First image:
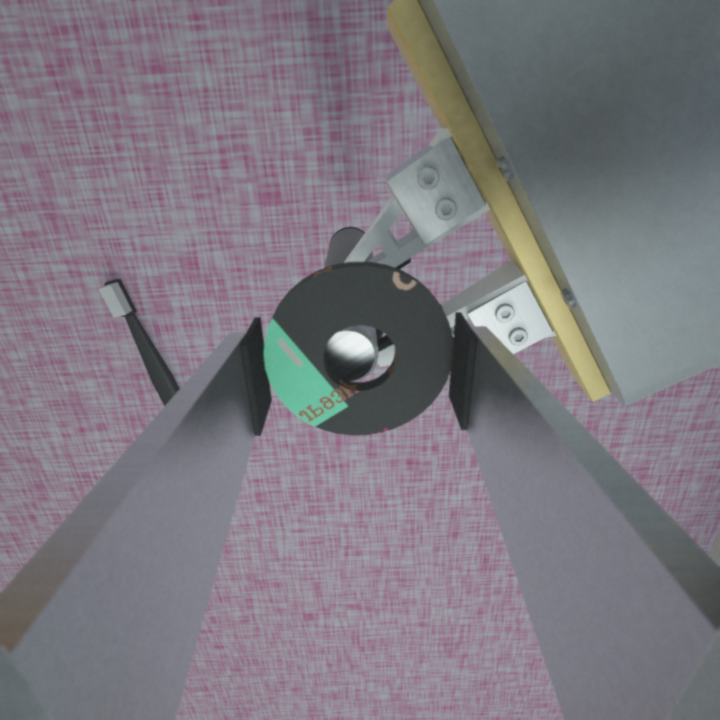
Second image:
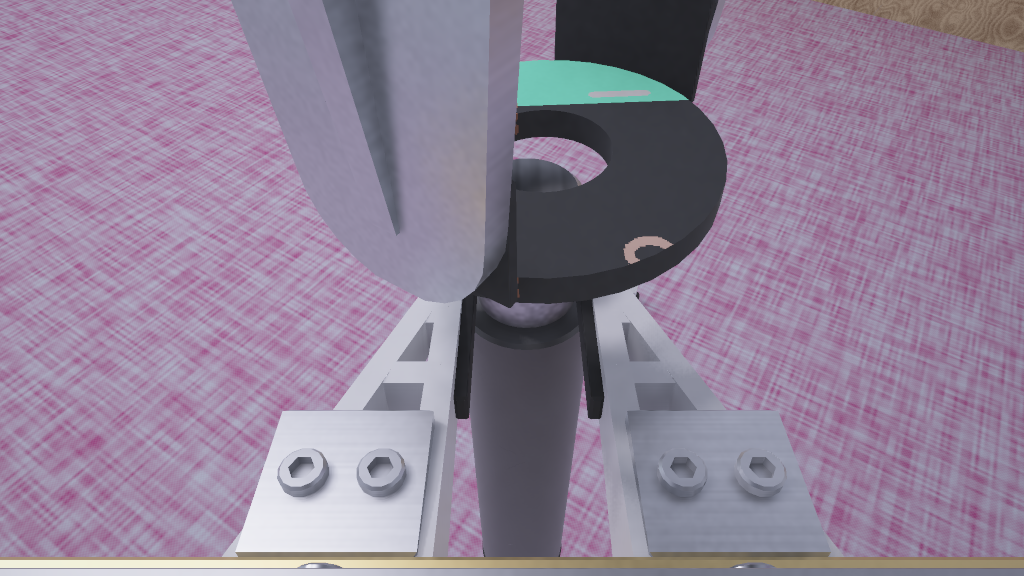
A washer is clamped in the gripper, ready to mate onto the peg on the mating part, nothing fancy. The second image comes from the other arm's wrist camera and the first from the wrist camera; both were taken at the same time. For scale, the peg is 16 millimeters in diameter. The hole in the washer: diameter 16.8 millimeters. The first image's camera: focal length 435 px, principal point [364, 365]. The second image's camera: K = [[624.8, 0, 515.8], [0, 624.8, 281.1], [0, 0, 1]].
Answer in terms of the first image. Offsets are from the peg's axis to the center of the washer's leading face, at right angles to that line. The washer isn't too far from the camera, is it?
No, it isn't.
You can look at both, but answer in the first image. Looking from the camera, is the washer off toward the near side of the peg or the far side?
Near side
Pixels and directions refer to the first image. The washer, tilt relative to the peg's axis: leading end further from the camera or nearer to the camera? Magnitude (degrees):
1.5° nearer
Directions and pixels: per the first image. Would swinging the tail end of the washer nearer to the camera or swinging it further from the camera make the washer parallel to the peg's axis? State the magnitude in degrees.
1.5° nearer
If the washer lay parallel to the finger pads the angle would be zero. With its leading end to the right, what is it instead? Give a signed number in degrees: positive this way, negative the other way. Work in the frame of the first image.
-2.0
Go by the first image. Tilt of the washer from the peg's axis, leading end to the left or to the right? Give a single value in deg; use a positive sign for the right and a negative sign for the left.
-2.0
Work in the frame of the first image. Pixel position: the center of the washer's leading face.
[359, 351]
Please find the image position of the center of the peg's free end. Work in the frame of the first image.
[347, 357]
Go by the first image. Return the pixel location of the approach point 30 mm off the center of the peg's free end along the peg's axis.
[344, 425]
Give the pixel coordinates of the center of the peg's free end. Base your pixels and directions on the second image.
[527, 188]
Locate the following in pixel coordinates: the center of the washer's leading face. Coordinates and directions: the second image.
[543, 175]
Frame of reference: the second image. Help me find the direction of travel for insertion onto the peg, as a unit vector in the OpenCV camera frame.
[0.00, 0.69, 0.72]
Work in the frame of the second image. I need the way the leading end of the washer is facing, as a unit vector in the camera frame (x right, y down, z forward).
[0.04, 0.68, 0.73]
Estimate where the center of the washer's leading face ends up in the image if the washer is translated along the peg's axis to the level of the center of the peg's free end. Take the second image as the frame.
[541, 211]
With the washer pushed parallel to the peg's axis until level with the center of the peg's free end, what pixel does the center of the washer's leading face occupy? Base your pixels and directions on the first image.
[359, 341]
